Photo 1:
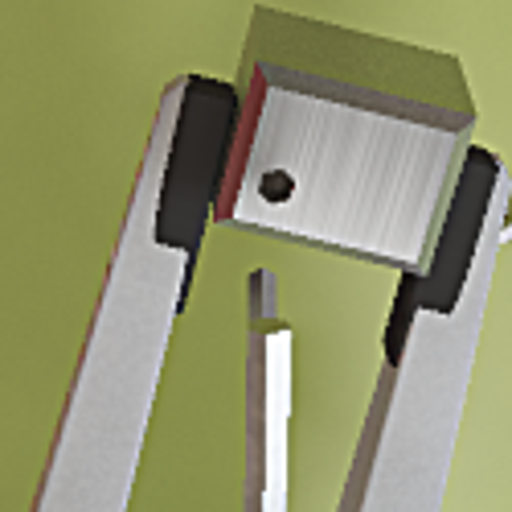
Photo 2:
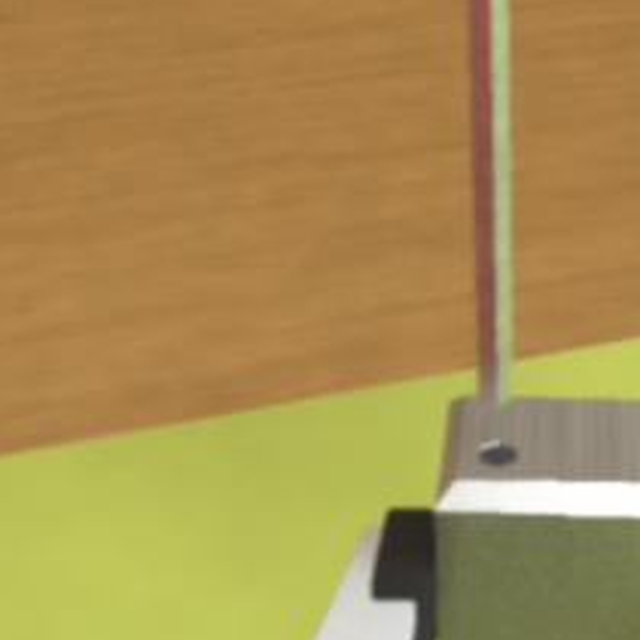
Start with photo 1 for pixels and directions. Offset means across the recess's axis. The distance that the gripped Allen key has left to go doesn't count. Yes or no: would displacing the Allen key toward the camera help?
Yes
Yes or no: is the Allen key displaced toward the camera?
No
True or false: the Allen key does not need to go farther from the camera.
True
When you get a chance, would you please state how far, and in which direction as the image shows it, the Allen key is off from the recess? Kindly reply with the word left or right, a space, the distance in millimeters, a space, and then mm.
left 2 mm
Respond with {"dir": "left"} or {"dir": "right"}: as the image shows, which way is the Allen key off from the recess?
{"dir": "left"}
